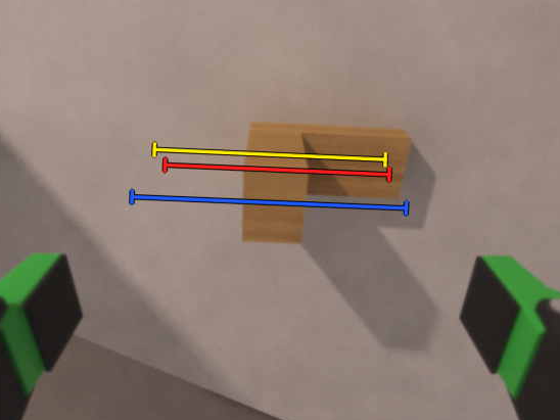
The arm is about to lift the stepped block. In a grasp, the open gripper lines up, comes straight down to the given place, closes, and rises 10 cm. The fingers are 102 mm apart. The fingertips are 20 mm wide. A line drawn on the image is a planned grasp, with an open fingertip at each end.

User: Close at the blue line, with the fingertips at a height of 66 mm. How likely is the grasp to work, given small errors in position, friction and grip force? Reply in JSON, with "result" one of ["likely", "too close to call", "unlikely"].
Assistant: {"result": "unlikely"}
